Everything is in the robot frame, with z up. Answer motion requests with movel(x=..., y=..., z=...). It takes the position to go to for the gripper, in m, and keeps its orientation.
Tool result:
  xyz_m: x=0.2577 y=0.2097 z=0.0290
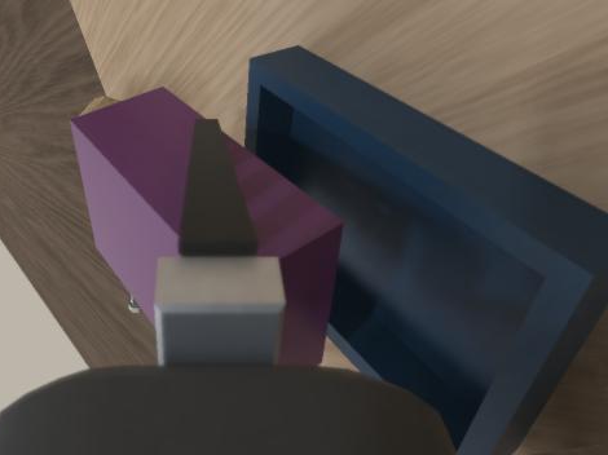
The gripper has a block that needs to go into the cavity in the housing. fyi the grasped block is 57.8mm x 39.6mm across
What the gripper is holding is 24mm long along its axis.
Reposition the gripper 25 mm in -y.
movel(x=0.2577, y=0.1847, z=0.0290)

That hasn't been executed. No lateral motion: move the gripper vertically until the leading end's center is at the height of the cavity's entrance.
movel(x=0.2577, y=0.2097, z=0.0177)
